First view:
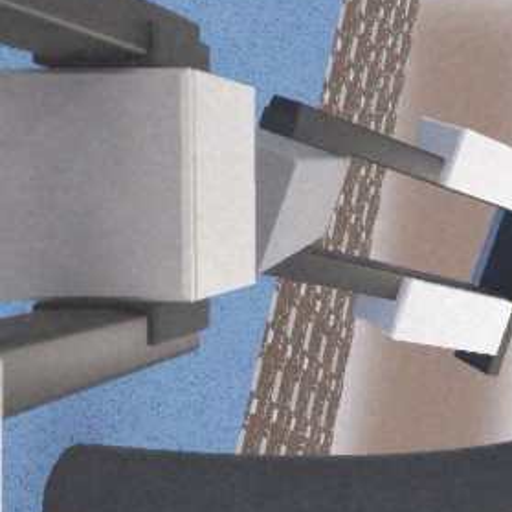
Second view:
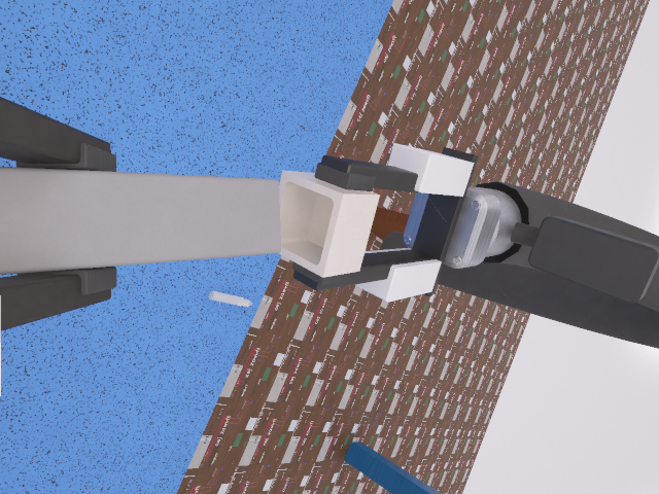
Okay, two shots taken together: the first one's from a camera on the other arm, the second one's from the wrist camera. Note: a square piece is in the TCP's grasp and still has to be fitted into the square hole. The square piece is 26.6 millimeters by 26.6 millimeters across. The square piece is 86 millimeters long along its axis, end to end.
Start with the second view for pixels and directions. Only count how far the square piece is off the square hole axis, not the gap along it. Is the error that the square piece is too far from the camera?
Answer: No
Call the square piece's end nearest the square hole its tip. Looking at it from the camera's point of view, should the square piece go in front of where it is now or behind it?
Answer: behind
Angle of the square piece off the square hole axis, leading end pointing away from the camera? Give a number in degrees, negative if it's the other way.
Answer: -8
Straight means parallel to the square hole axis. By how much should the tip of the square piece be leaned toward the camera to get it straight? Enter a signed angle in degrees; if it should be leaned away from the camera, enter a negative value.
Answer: -8°
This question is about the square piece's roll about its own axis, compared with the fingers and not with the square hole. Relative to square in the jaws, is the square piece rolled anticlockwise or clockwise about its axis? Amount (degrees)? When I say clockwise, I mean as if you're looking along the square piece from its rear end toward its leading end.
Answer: 0 deg
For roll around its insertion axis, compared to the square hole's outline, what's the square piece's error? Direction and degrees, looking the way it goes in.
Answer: Counterclockwise 20°
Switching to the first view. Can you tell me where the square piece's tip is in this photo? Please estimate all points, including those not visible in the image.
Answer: (213, 199)
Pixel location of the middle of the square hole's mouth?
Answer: (157, 185)
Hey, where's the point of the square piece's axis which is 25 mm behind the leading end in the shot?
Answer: (244, 193)
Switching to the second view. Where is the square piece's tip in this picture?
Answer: (259, 217)
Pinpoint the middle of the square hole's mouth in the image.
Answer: (302, 222)
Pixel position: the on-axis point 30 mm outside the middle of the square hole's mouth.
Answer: (245, 224)
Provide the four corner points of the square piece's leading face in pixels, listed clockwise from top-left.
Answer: (240, 184), (279, 178), (281, 253), (242, 251)
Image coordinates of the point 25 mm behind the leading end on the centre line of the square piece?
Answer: (197, 218)
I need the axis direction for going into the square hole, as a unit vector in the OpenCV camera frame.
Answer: [0.65, -0.06, 0.76]
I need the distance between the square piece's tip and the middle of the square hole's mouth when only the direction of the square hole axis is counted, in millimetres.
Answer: 23.5
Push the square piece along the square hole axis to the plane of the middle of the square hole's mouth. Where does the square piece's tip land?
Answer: (303, 216)
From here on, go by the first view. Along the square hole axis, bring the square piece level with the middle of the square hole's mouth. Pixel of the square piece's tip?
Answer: (155, 200)
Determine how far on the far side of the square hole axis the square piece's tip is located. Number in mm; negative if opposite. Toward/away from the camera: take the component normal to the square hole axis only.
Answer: 0.3
